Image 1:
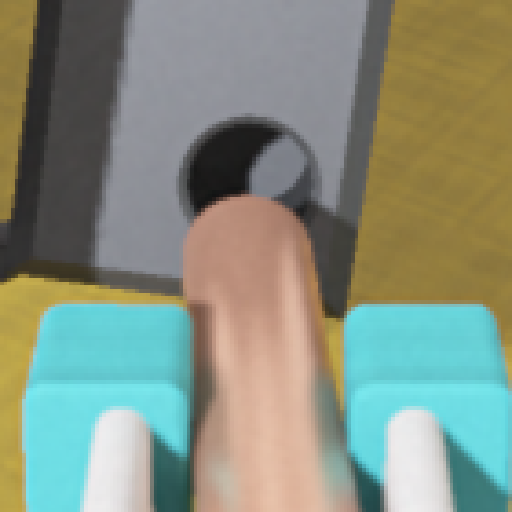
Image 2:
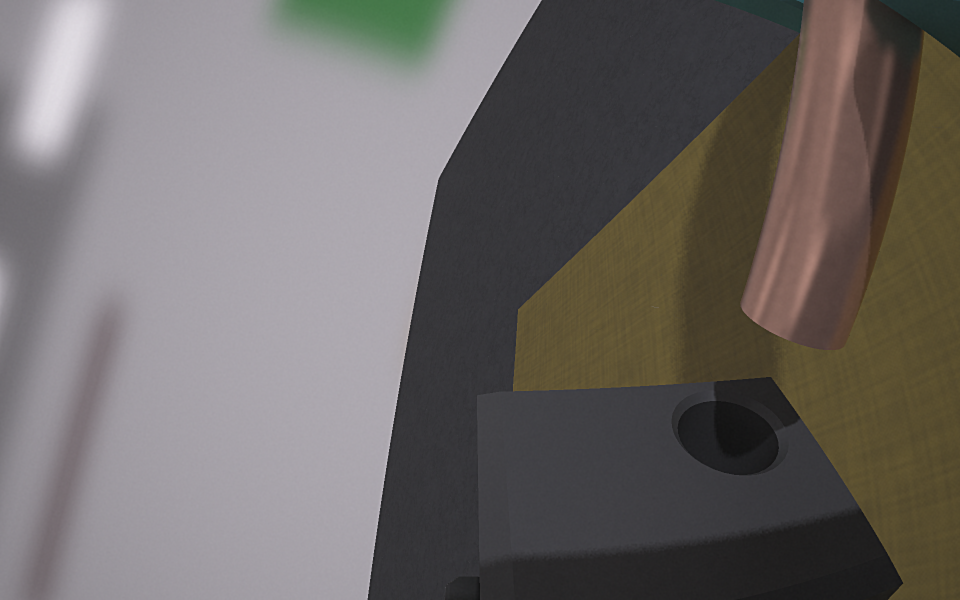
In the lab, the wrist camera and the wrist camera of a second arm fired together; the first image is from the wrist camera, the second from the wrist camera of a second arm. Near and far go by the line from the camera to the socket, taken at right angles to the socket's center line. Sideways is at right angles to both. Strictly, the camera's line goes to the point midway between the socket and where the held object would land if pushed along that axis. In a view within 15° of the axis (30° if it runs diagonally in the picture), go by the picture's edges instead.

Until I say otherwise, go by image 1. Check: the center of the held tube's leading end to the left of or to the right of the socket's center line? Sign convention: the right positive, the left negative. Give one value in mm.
0
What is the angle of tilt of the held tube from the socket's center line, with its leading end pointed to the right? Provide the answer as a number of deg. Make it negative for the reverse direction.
-3
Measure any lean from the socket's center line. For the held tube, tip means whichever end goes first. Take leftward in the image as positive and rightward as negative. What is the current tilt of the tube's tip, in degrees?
3°
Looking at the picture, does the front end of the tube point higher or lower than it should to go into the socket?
higher
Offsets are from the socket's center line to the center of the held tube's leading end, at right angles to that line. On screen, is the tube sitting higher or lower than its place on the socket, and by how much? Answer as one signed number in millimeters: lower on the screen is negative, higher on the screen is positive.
-3 mm
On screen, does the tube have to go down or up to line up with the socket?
Up
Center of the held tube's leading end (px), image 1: [246, 256]
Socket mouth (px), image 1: [249, 186]
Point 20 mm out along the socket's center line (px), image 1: [248, 243]
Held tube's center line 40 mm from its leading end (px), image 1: [273, 483]
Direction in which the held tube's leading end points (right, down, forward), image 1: [-0.03, -0.35, 0.94]
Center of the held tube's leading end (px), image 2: [793, 320]
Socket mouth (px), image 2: [731, 429]
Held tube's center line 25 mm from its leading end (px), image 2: [862, 28]
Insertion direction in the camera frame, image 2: [0.01, 0.88, 0.48]
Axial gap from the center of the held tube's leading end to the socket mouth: 12 mm
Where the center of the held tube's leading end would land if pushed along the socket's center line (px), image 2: [757, 424]
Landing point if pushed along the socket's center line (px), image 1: [247, 223]
